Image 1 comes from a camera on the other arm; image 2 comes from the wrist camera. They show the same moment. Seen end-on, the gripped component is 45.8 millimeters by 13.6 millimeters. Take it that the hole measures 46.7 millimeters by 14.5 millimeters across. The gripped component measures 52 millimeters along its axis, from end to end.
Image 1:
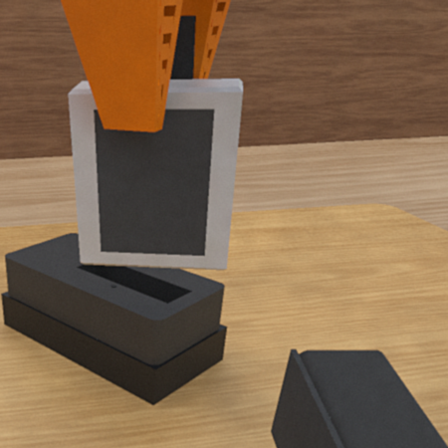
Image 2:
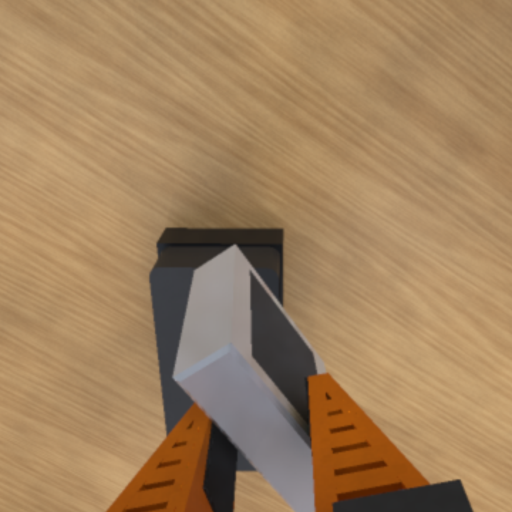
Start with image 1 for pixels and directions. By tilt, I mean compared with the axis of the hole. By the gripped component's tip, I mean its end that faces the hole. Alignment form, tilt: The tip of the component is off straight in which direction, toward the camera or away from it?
The tip is off straight by 4° away from the camera.
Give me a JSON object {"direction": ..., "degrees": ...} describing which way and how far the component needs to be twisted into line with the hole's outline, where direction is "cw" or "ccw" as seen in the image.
{"direction": "cw", "degrees": 33}
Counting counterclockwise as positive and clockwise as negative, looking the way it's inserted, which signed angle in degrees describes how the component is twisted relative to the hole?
33°
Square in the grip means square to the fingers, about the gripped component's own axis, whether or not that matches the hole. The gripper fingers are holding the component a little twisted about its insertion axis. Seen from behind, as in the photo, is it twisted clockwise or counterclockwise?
Counterclockwise
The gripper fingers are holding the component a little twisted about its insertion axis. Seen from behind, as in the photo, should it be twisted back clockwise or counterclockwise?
Clockwise
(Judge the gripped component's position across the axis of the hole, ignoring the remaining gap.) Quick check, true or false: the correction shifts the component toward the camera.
False
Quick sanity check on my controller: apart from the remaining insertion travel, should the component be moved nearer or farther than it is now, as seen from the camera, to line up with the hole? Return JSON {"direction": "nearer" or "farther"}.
{"direction": "farther"}
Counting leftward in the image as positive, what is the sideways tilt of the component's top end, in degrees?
2°
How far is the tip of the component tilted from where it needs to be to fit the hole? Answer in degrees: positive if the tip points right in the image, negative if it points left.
+2°
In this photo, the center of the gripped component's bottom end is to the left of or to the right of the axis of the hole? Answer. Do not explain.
Right
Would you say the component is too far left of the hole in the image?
No
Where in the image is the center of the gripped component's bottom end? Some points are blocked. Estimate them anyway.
x=154, y=259
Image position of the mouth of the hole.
x=131, y=278
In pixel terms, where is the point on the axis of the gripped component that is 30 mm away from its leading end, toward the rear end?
x=155, y=165
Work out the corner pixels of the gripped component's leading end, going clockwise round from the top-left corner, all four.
x=91, y=249, x=223, y=254, x=223, y=270, x=84, y=264
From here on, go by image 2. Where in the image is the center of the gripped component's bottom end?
x=261, y=316
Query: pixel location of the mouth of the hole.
x=218, y=348
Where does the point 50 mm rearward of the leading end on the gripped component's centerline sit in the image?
x=268, y=435
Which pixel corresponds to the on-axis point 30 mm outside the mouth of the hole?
x=205, y=405
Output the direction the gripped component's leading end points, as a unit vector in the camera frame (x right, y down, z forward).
[-0.04, -0.41, 0.91]
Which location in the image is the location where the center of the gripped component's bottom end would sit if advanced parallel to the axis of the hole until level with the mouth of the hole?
x=264, y=287
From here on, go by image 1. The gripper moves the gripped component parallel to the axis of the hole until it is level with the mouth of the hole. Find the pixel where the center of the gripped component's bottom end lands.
x=151, y=311
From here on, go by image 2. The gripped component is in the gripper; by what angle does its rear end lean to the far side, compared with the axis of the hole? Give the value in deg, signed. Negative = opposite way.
-1
